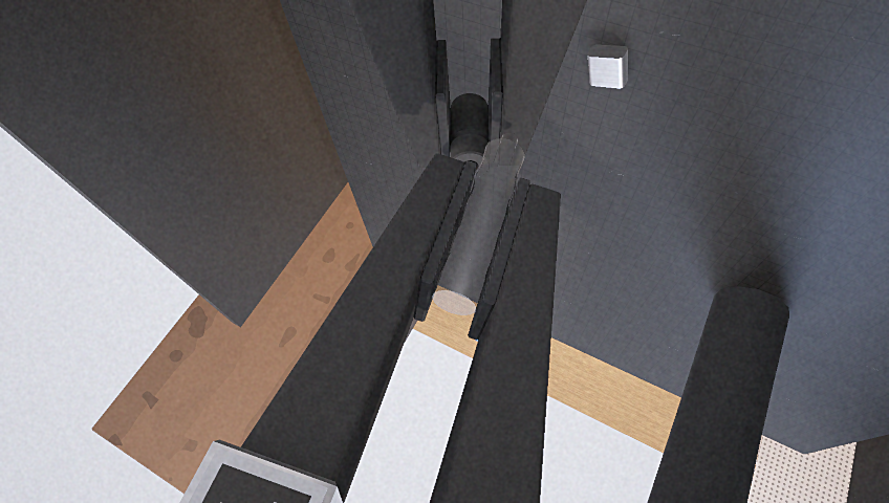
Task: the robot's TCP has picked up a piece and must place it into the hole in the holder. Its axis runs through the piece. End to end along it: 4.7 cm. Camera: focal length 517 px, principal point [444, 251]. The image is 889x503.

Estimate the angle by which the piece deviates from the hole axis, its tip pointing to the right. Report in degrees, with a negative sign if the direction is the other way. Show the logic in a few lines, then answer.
Tip at [509, 138]
30 mm back along its center line: [477, 233]
If it were straight, that would be at [517, 242]
The difference has a component of 39.2 px to the left
At about 4.76 px/mm, that's 39.2 / 4.76 = 8.2 mm
Its rear end leans asin(8.2 / 30) = 16° that way, so its tip points to the right
Answer: 16
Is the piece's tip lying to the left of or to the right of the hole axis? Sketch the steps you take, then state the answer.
Tip at [509, 138], hole at [469, 166]
Gap along the axis ≈ 1.9 mm
Pushed straight in, it lands at [509, 132]
Its miss has a component of 40.8 px to the right
Scale that way ≈ 3.95 px/mm
Offset = 40.8 / 3.95 = 10.3 mm
Answer: Right
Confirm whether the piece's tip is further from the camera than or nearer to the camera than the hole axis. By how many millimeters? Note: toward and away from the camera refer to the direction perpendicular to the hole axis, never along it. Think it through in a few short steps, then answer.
Tip at [509, 138], hole at [469, 166]
Gap along the axis ≈ 1.9 mm
Pushed straight in, it lands at [509, 132]
Its miss has a component of 31.3 px nearer to the camera
Scale that way ≈ 2.74 px/mm
Offset = 31.3 / 2.74 = 11.4 mm
Answer: 11.4 mm nearer
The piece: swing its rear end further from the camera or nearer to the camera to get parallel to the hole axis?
Further
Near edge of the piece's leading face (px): [510, 132]
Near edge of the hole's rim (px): [469, 160]
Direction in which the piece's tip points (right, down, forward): [0.30, -0.79, 0.54]
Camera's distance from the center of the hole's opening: 13.9 cm
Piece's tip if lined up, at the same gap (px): [470, 171]
